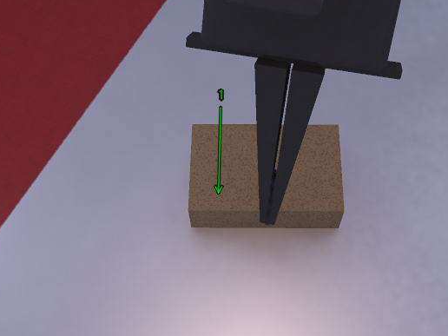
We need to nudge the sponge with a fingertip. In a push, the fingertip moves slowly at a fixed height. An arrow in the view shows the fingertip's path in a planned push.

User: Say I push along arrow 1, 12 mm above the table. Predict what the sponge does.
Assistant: It slides, and turns counterclockwise by about 35° (seen from above).
